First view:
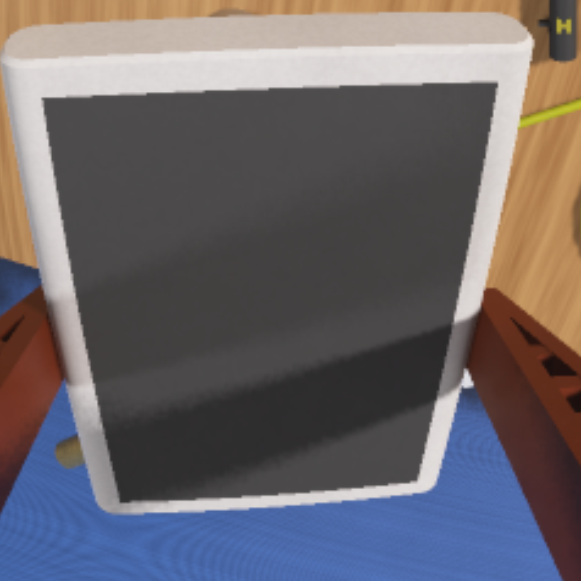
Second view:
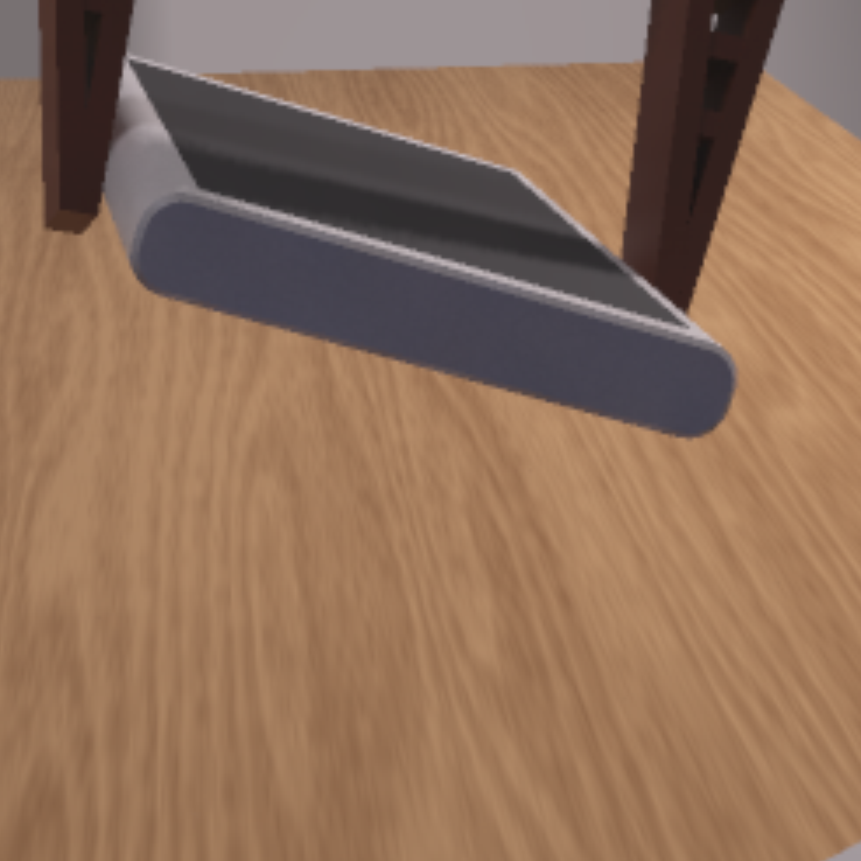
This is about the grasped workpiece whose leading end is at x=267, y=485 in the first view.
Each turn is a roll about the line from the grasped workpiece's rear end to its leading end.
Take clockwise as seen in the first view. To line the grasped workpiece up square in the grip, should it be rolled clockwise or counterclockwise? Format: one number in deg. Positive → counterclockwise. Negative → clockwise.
-5

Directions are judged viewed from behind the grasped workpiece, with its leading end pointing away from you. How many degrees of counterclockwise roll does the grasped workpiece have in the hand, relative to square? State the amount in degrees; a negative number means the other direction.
5
